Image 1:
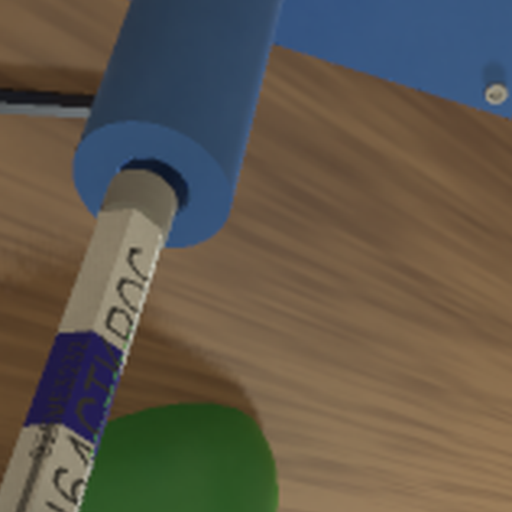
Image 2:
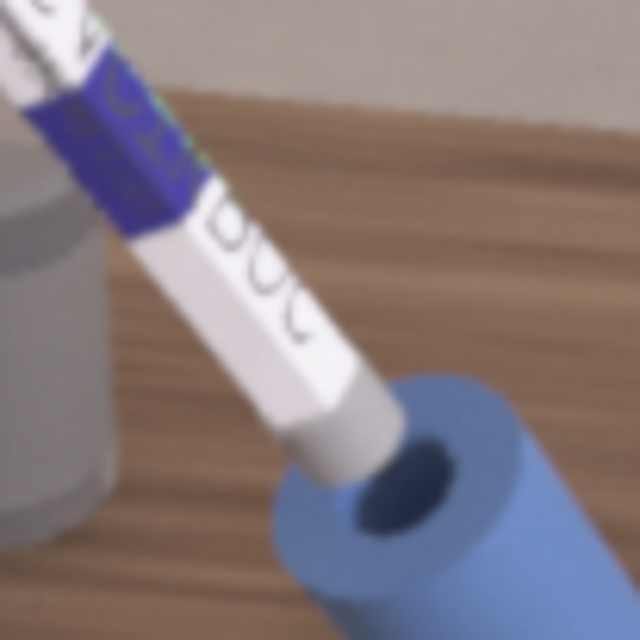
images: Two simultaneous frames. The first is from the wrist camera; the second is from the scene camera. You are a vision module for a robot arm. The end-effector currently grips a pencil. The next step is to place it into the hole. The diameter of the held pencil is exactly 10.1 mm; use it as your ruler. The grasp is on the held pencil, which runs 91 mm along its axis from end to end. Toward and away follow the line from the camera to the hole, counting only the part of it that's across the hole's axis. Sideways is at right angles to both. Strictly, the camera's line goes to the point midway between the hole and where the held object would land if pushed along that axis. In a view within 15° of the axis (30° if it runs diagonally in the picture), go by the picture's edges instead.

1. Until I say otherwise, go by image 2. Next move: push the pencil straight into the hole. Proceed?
No. Swing the pencil's rear end 3° towards the camera, pivoting on its leading end. Move the pencil 0.8 mm right and 2.5 mm towards the camera. Then guide it straight in.
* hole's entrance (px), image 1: (152, 188)
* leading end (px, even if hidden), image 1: (144, 193)
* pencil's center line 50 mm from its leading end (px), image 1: (53, 460)
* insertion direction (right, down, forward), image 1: [0.12, -0.83, 0.54]
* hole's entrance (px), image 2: (396, 484)
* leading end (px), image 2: (356, 446)
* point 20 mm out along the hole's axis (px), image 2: (289, 342)
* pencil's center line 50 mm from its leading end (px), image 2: (37, 41)
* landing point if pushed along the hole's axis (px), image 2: (377, 474)
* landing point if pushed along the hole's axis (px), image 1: (149, 174)
